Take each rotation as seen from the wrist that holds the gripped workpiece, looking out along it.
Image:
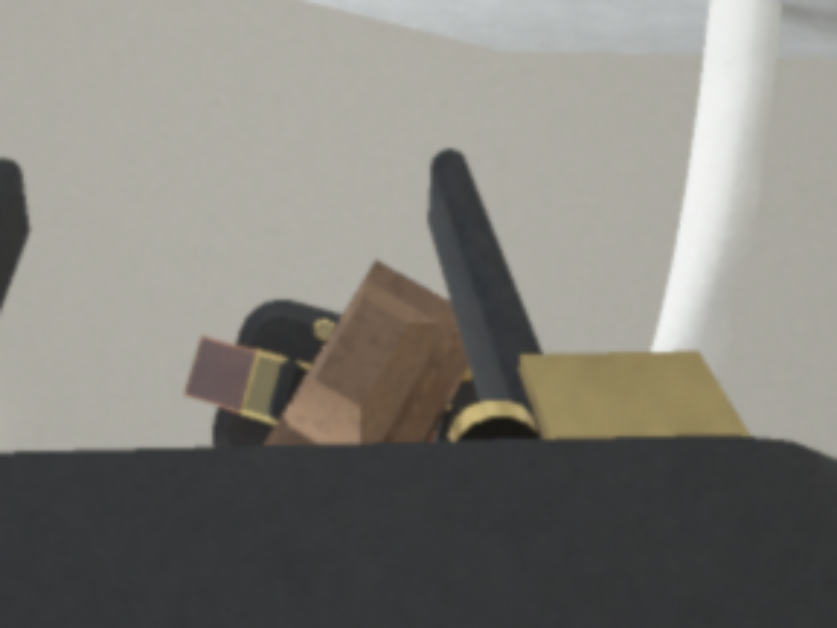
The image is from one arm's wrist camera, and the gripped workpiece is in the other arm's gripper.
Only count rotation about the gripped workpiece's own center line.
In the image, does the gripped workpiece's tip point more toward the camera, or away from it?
toward
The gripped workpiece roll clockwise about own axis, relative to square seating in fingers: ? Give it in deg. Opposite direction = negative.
-15
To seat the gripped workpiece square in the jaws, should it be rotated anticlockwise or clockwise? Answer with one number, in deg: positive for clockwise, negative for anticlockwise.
15
